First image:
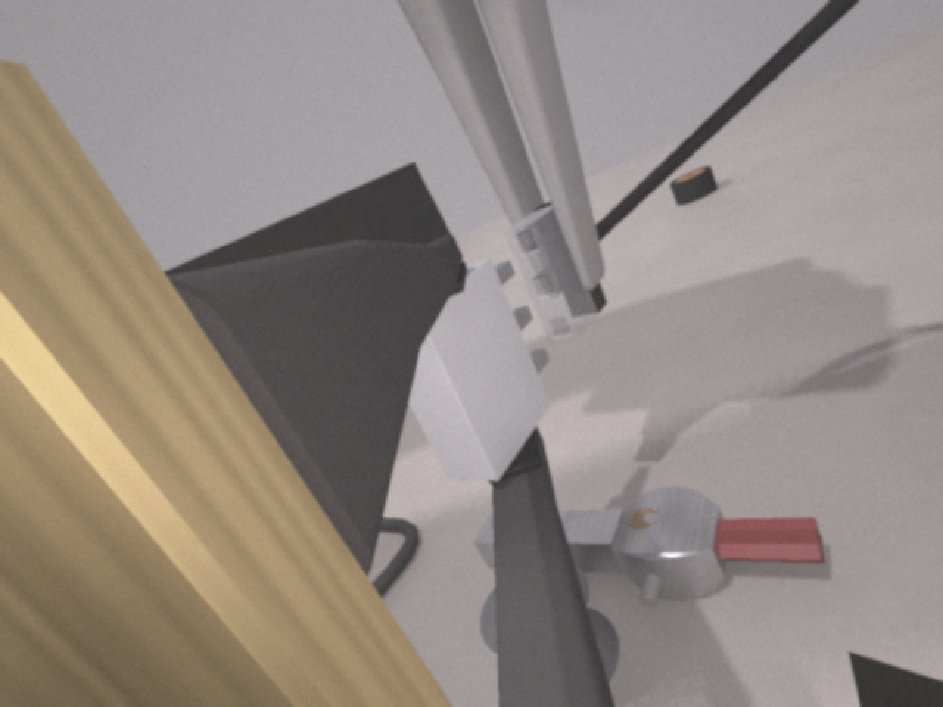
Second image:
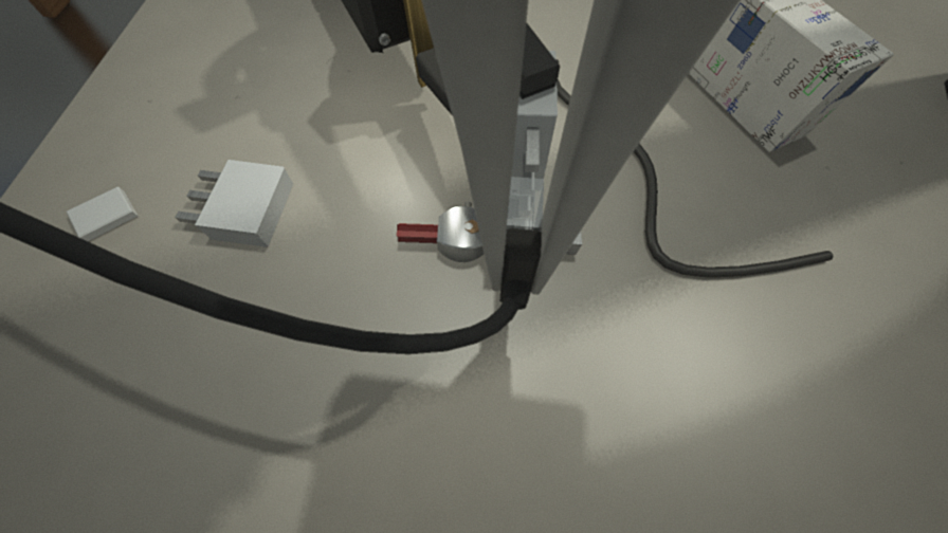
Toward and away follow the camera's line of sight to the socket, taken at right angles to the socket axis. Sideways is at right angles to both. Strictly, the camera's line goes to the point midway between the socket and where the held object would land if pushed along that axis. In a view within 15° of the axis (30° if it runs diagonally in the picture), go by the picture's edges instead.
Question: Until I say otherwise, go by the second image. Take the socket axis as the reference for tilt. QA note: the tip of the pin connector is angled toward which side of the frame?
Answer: Right
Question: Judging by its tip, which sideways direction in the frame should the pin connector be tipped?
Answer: Left
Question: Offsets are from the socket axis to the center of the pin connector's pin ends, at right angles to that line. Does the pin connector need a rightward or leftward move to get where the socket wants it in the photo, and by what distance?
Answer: Leftward, 1.5 mm
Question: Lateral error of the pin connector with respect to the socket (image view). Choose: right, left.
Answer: Right
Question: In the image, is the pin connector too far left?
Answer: No
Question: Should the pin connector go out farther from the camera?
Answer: No
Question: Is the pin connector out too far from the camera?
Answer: Yes
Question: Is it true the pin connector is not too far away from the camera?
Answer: No
